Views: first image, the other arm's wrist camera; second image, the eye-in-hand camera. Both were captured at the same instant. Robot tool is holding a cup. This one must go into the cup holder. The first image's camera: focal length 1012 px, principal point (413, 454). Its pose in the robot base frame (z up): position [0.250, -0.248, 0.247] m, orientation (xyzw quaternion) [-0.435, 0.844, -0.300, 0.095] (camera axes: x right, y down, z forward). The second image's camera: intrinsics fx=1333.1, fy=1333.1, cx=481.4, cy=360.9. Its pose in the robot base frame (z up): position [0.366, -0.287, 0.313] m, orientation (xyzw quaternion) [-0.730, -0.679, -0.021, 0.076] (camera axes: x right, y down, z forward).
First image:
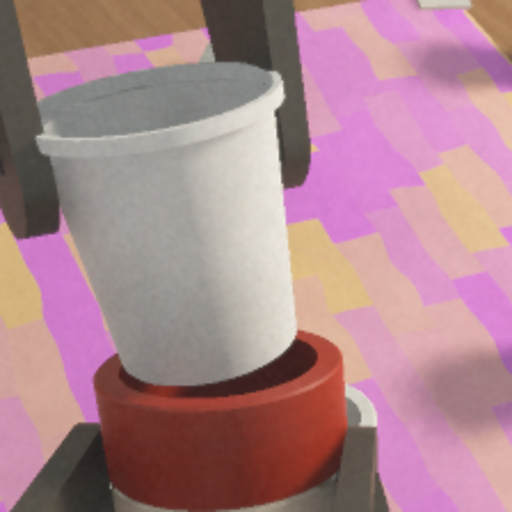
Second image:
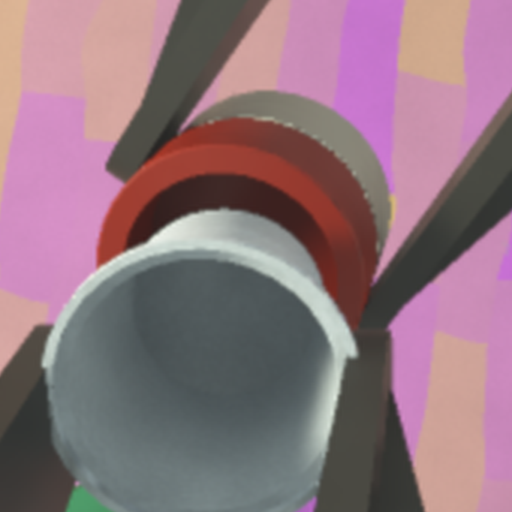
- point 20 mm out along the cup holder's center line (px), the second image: (194, 334)
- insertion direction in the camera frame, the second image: [0.04, -0.40, 0.92]
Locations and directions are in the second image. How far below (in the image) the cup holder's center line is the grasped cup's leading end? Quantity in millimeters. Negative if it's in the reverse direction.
3
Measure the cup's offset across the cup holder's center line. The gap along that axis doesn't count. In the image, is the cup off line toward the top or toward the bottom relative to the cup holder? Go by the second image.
Toward the bottom
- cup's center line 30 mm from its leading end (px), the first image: (160, 140)
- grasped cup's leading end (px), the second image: (226, 306)
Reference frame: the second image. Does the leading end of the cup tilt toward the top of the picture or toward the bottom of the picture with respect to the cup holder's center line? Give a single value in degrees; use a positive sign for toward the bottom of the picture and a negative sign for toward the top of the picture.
5.4
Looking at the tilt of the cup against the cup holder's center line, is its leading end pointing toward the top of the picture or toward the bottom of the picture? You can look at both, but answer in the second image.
down
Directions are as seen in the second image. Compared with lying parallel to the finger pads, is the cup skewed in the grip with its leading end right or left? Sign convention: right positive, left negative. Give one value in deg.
-6.5
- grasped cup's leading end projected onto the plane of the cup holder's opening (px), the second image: (230, 299)
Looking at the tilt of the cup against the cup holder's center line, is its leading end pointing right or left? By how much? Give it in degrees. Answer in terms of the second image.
left, 8.8 degrees
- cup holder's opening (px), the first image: (219, 362)
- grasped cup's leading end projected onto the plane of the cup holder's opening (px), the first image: (211, 356)
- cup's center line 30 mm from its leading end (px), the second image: (208, 378)
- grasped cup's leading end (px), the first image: (209, 340)
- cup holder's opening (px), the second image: (230, 277)
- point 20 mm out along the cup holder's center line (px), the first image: (203, 226)
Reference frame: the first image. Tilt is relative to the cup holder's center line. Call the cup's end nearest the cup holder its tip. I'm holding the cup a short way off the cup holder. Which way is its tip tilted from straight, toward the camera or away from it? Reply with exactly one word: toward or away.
away
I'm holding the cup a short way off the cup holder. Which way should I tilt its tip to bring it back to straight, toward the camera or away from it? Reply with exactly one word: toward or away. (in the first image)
toward
